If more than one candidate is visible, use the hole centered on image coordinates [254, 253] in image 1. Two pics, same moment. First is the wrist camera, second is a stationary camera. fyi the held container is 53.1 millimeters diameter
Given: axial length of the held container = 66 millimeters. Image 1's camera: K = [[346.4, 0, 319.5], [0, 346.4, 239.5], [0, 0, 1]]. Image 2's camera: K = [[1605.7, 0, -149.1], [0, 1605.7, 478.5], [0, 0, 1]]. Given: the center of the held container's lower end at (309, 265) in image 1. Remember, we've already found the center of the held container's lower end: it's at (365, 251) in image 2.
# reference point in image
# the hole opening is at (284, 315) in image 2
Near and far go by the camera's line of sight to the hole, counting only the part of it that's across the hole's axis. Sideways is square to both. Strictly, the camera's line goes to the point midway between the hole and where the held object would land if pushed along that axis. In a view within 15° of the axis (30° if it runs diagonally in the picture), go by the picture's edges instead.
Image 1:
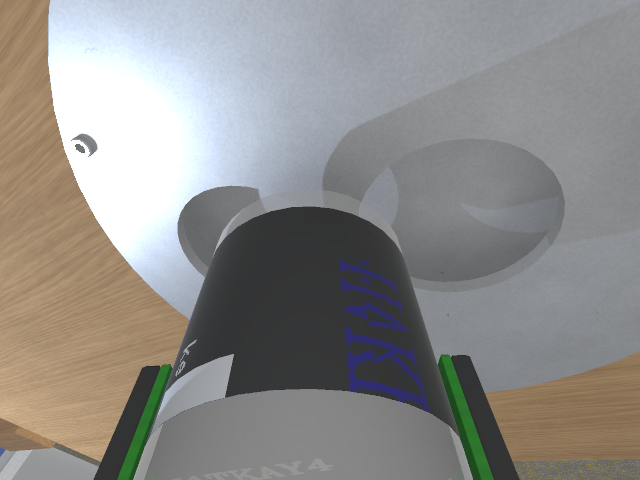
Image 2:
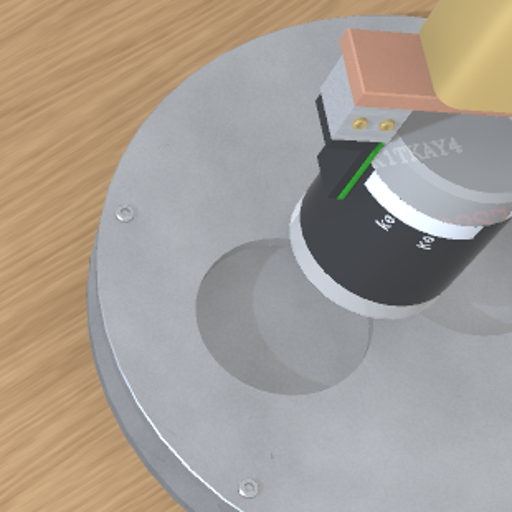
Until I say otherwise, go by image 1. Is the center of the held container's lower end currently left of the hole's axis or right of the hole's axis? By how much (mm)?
right, 18.0 mm

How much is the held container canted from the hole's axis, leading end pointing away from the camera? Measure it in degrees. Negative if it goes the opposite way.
+7

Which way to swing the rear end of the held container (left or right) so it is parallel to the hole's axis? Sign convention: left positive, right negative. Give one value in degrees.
+8

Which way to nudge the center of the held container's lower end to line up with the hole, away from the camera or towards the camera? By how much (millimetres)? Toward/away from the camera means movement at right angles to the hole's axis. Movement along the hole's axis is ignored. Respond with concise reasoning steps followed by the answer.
Image 1: leading end at (309, 265), hole at (254, 253)
Image 2: leading end at (365, 251), hole at (284, 315)
Let g be the gap along the axis, d the offset away from image 1's camera, and s the offset to the right in image 1
s ≈ 18.0 mm
In image 1 it looks -3.1 mm out along the axis: 0.75 g + 0.66 d - 0.06 s = -3.1
In image 2 it looks 29.0 mm out along the axis: 0.51 g - 0.84 d + 0.17 s = 29.0
Solving: g = 16.0 mm, d = -21.2 mm
So: away, 21.2 mm
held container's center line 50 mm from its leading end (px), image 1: (306, 452)
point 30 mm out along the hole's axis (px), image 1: (223, 322)
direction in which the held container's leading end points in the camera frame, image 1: [-0.01, -0.61, 0.79]
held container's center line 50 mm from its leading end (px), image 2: (443, 156)
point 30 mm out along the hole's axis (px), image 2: (307, 269)
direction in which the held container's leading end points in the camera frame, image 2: [-0.17, 0.43, 0.89]
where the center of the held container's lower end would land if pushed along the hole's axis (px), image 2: (351, 275)
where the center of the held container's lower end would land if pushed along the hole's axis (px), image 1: (318, 230)
